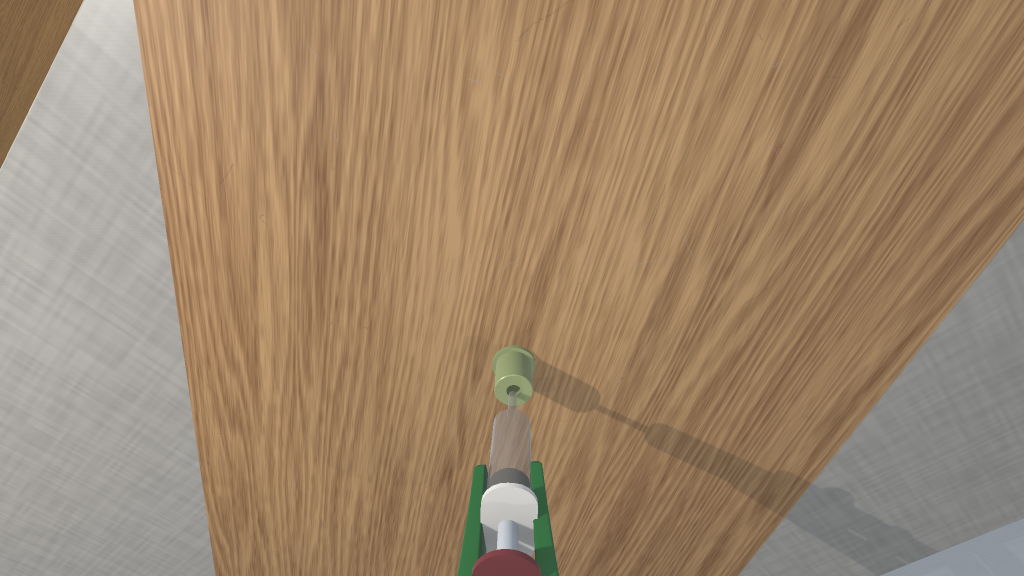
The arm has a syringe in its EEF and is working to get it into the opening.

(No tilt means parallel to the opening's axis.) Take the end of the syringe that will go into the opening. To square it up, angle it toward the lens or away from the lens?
Toward the lens
